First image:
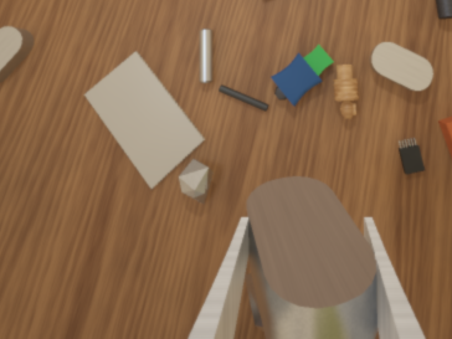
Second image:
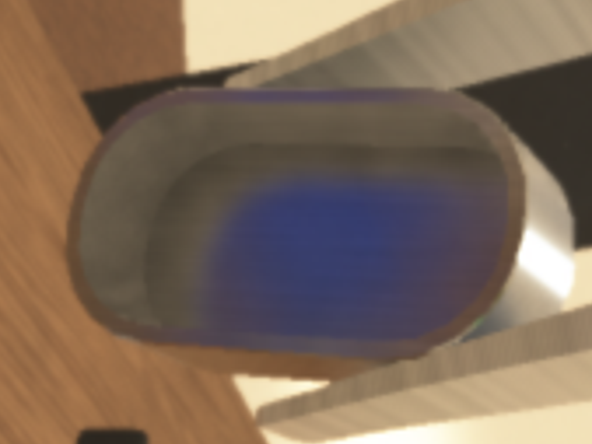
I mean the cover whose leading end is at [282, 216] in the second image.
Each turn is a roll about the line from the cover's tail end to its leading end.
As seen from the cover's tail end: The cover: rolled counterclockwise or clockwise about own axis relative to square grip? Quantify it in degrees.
counterclockwise, 18°
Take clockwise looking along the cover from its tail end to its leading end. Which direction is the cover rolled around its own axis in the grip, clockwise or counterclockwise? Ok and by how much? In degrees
counterclockwise, 18°
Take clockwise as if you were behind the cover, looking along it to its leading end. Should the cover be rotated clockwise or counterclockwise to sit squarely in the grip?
clockwise
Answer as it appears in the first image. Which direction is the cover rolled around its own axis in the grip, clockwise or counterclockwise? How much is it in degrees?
counterclockwise, 18°
